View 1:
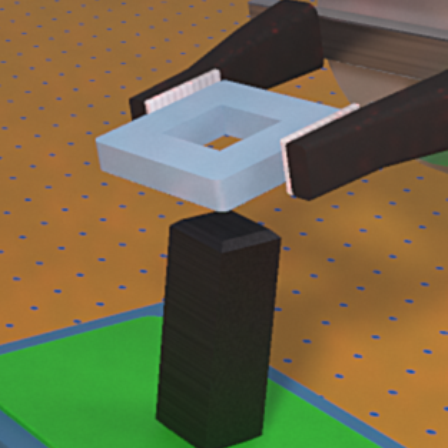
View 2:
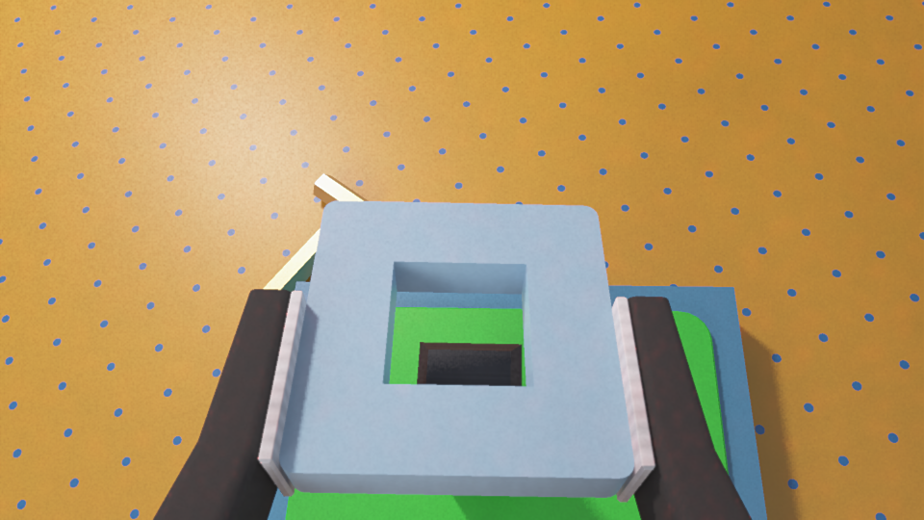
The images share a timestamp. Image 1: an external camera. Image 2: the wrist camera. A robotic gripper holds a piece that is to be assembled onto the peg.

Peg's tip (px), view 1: (225, 224)
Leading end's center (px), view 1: (225, 157)
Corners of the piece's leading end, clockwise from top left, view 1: (97, 169), (226, 108), (360, 144), (223, 214)
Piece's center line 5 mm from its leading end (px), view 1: (222, 139)
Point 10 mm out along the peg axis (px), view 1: (228, 187)
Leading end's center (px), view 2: (458, 348)
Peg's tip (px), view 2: (467, 391)
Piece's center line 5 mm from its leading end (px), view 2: (458, 331)
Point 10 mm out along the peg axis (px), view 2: (463, 376)
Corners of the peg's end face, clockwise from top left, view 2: (428, 349), (511, 351), (509, 436), (422, 433)
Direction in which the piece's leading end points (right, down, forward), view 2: [-0.02, 0.59, 0.81]
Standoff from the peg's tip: 18.3 mm
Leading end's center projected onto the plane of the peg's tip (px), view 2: (467, 379)
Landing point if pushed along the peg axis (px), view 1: (219, 225)
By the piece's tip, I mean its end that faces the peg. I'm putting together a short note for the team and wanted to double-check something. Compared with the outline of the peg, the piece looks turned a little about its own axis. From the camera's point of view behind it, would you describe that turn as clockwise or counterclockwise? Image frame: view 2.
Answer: Counterclockwise
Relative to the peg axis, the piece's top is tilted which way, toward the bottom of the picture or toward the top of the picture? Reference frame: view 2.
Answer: Up
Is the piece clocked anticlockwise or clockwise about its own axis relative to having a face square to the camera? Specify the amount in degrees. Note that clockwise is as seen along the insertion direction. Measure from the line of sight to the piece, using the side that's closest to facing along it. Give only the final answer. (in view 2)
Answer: Anticlockwise, 1°
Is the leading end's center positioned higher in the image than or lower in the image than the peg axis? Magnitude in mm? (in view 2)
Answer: Higher, 2.1 mm
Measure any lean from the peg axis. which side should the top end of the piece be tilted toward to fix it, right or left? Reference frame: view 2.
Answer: left
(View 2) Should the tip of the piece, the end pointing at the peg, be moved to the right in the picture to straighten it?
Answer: Yes
